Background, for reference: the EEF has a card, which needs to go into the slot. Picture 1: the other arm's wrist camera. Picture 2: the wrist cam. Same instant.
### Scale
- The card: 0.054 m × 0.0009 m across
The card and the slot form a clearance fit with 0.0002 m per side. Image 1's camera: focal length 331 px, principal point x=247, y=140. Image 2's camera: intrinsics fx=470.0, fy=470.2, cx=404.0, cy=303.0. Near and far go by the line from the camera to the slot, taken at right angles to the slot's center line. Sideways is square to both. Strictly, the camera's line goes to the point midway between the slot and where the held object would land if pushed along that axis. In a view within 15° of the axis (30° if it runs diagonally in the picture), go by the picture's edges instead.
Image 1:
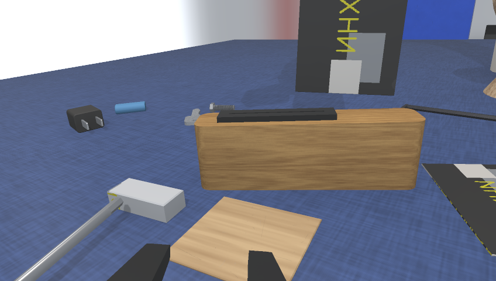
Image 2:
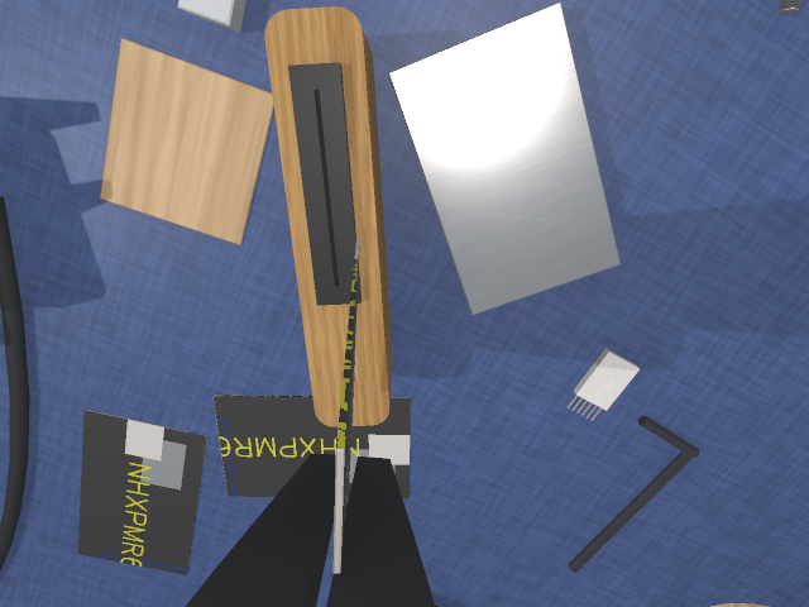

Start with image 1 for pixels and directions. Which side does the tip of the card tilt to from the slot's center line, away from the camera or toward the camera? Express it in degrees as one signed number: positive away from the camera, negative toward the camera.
-4
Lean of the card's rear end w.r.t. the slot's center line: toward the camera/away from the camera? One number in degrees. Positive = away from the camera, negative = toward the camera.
+4
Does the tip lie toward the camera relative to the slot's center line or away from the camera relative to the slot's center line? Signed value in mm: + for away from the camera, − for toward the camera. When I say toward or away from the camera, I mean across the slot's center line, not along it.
+9
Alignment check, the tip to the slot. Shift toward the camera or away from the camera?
Toward
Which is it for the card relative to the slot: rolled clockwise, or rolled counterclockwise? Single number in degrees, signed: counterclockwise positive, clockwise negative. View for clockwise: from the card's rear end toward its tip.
-7
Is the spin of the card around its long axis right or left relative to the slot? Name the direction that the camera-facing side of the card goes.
Left
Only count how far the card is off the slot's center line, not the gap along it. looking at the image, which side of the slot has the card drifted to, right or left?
right
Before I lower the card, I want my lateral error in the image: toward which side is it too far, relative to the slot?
The right.
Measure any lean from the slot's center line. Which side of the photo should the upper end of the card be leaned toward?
The left.
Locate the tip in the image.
x=343, y=93
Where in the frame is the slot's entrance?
x=275, y=112
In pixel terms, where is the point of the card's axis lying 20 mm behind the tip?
x=346, y=57
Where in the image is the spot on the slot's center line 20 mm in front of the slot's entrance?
x=275, y=77
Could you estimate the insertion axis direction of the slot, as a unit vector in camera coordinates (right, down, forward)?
[0.05, 0.93, 0.37]
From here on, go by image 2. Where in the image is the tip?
x=354, y=328
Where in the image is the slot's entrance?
x=327, y=194
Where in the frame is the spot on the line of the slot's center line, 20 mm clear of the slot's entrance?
x=314, y=203
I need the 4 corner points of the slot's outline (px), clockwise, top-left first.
x=314, y=93, x=319, y=93, x=338, y=282, x=334, y=282
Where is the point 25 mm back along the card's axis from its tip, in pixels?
x=351, y=372
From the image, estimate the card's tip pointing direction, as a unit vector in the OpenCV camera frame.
[-0.07, -0.38, 0.92]
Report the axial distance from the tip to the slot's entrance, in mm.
8 mm
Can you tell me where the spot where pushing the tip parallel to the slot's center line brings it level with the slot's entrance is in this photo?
x=357, y=318
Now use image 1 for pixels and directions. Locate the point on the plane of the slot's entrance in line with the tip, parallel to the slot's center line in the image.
x=342, y=107
